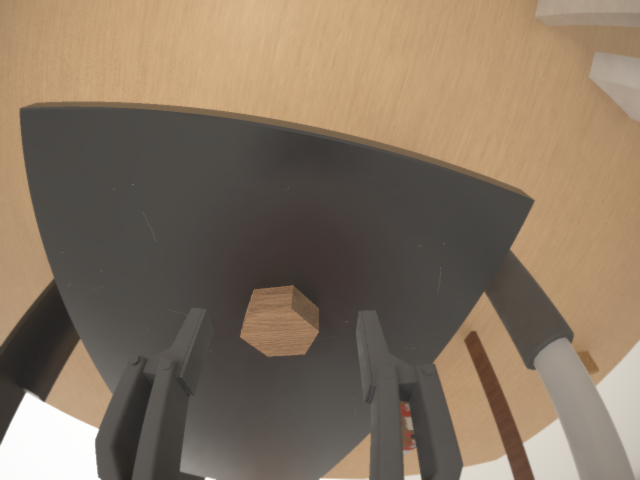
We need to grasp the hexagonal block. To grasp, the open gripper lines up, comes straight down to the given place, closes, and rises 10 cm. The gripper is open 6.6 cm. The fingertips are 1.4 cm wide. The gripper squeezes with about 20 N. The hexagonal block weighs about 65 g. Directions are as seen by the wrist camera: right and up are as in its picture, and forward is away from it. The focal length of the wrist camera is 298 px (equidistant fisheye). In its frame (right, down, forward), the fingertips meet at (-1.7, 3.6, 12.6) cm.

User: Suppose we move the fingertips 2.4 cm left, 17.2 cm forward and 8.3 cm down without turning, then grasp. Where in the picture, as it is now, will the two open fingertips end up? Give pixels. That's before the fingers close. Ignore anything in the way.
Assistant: (250, 351) and (312, 353)

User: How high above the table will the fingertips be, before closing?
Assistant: 1.4 cm

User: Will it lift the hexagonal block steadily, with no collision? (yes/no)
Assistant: no

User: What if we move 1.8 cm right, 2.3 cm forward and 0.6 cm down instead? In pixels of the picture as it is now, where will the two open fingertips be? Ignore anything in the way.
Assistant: (258, 320) and (384, 319)

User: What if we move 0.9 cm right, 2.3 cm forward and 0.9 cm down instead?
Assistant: (242, 325) and (368, 325)
